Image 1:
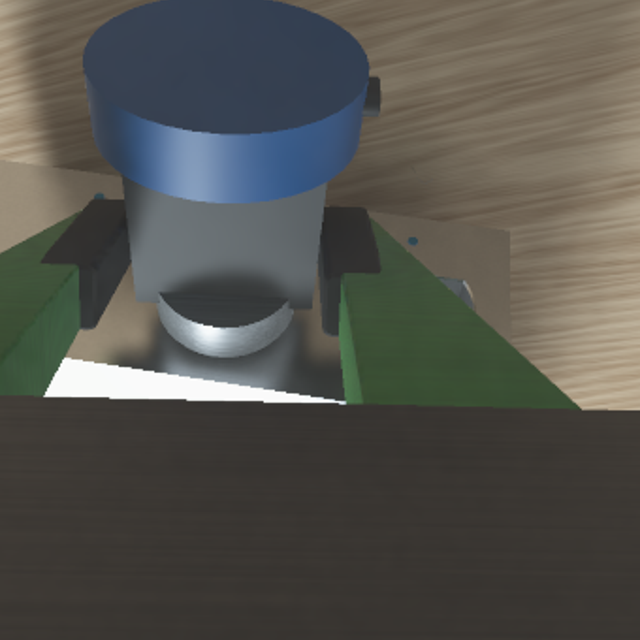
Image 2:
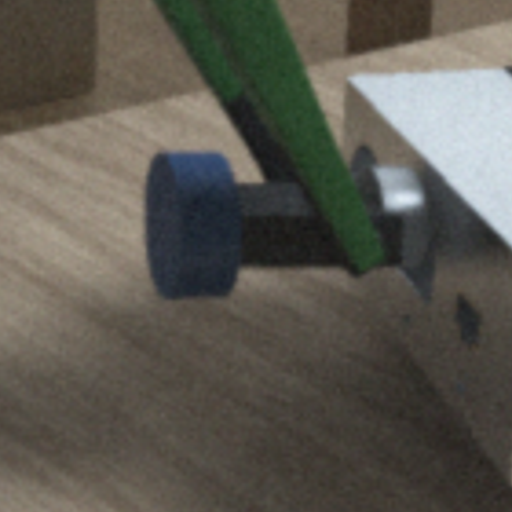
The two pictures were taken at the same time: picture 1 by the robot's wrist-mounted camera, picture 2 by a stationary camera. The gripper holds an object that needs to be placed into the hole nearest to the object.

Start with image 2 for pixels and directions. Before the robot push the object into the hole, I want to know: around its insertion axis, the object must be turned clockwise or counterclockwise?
Clockwise

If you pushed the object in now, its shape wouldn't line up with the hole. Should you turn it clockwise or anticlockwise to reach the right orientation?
Turn it clockwise.

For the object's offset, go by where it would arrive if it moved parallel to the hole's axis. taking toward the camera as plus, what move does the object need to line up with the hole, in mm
-3.3 mm

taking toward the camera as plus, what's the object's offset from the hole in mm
+3.3 mm

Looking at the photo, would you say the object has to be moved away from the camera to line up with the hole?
Yes

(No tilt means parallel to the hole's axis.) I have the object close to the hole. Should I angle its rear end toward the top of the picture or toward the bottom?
Bottom

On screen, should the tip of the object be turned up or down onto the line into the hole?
up

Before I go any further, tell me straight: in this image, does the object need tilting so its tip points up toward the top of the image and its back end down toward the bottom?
Yes

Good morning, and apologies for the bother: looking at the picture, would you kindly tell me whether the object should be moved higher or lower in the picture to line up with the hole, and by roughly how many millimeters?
Lower, by 6.7 mm

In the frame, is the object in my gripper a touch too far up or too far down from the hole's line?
up
